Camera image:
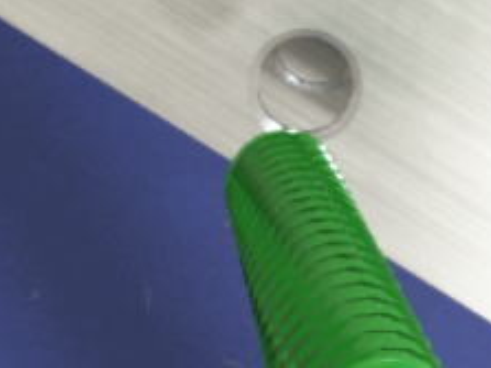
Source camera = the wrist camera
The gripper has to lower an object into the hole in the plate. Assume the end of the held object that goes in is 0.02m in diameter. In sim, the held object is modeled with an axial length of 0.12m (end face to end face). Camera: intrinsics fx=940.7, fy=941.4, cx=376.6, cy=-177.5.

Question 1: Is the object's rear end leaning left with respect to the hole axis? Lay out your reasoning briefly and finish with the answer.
Tip at (279, 180)
30 mm back along its center line: (316, 278)
If it were straight, that would be at (257, 259)
The difference has a component of 61.9 px right
At about 7.05 px/mm, that's 61.9 / 7.05 = 8.8 mm
Its rear end leans asin(8.8 / 30) = 17° that way, so its tip points left
Final answer: No
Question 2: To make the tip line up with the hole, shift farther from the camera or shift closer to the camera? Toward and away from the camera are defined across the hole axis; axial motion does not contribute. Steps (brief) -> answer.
Tip at (279, 180), hole at (304, 87)
Gap along the axis ≈ 42.9 mm
Pushed straight in, it lands at (300, 107)
Its miss has a component of 20.9 px farther from the camera
Scale that way ≈ 4.59 px/mm
Offset = 20.9 / 4.59 = 4.6 mm
Final answer: Closer
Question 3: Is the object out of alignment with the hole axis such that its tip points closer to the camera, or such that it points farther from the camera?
Closer
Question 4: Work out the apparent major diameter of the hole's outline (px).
99 px
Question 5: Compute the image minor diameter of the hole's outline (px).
97 px
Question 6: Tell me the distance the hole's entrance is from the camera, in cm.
21.4 cm
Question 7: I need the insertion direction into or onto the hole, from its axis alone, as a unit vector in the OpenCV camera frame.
[0.00, 0.01, 1.00]
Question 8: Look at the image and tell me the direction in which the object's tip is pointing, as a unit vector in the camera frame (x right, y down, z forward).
[-0.27, -0.10, 0.96]
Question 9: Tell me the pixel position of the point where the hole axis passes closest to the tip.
(285, 154)
